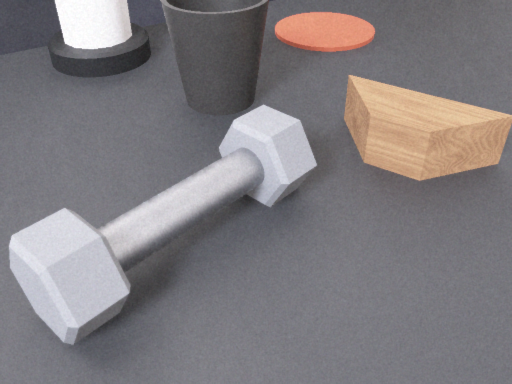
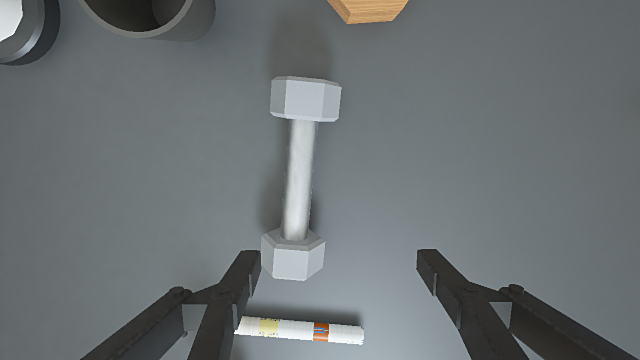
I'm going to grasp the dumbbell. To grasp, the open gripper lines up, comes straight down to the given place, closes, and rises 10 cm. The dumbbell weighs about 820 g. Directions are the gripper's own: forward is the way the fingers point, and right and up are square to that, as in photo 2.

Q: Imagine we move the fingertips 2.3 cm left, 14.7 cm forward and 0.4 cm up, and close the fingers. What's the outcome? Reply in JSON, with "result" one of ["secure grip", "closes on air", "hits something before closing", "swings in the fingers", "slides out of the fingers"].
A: {"result": "secure grip"}
